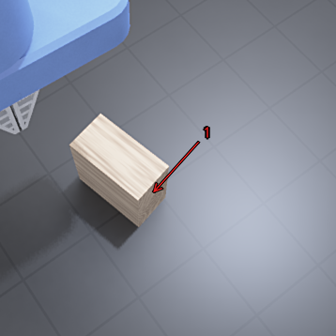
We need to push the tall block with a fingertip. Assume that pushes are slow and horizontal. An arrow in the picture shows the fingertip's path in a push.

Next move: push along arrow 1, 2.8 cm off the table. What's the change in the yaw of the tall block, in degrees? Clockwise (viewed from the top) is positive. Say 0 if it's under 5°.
32
